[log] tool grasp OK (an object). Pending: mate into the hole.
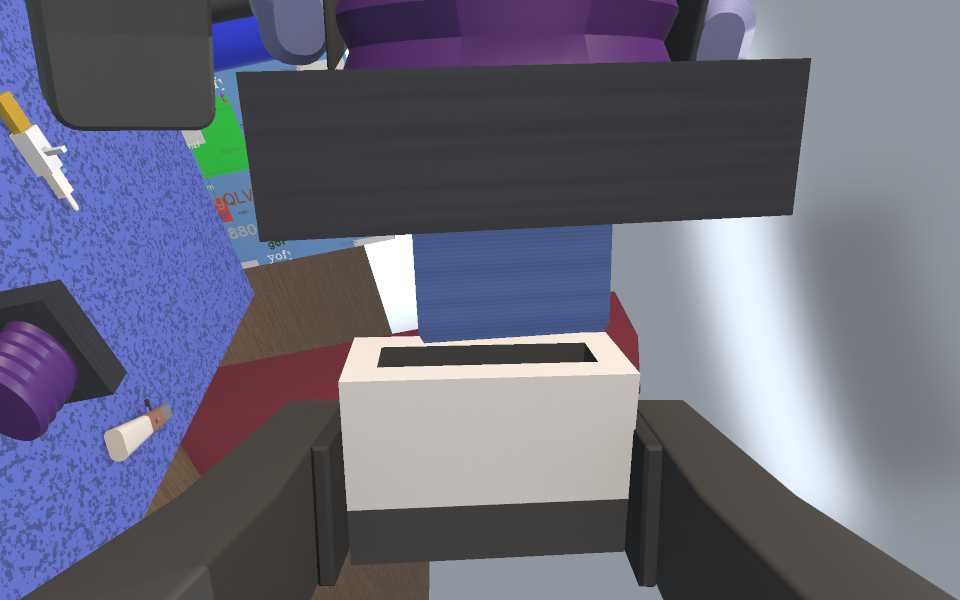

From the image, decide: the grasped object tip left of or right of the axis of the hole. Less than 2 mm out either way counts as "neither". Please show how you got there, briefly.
Tip at (513, 332), hole at (486, 354)
Gap along the axis ≈ 2.8 mm
Pushed straight in, it lands at (512, 350)
Its miss has a component of 26.0 px right
Scale that way ≈ 7.01 px/mm
Offset = 26.0 / 7.01 = 3.7 mm
Final answer: right

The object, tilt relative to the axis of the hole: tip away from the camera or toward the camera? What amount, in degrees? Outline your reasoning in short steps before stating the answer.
If it were straight, the object would be seen about 70° from end-on
It's seen about 70° from end-on
Its rear end leans 70 - 70 = 0°
Final answer: 0°

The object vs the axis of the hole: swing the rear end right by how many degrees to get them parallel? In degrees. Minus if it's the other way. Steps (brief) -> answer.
Tip at (513, 332)
30 mm back along its center line: (509, 111)
If it were straight, that would be at (518, 111)
The difference has a component of 8.7 px left
At about 7.82 px/mm, that's 8.7 / 7.82 = 1.1 mm
Its rear end leans asin(1.1 / 30) = 2° that way, so its tip points right
Final answer: +2

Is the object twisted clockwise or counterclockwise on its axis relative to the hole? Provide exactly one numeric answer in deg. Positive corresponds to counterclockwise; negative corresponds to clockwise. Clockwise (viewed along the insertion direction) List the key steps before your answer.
Across its tip, its midline runs from (423, 338) to (600, 326)
Matched to the hole, that would run from (423, 337) to (600, 327)
So it's rolled about 2° counterclockwise
Final answer: +2
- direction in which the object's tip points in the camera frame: [0.03, 0.96, 0.29]
